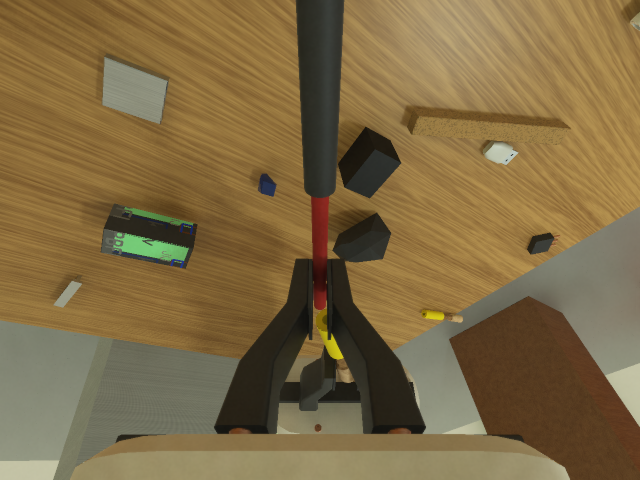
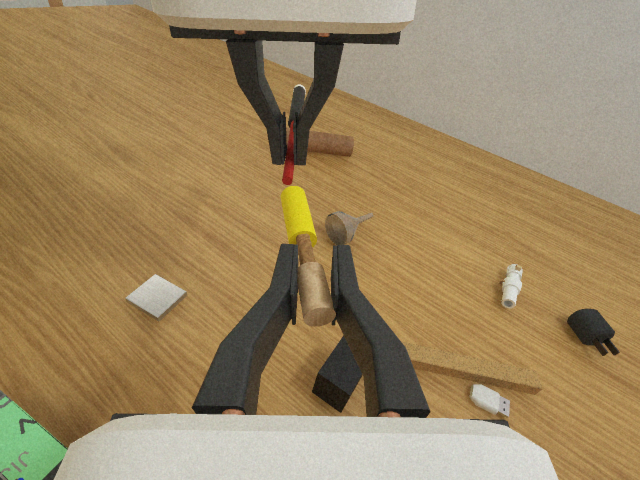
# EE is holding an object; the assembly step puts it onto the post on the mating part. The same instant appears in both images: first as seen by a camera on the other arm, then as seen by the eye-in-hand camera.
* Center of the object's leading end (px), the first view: (327, 319)
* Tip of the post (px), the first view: (319, 304)
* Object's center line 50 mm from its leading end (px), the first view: (343, 360)
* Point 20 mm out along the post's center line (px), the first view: (319, 325)
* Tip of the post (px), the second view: (287, 180)
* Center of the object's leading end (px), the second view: (292, 195)
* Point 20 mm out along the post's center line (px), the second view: (284, 204)
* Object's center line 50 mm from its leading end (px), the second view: (309, 270)
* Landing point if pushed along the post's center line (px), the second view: (294, 180)
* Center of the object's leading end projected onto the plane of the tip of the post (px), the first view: (328, 305)
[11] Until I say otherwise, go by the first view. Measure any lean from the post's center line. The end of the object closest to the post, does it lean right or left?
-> It leans left.
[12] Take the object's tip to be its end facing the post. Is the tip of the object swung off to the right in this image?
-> No.
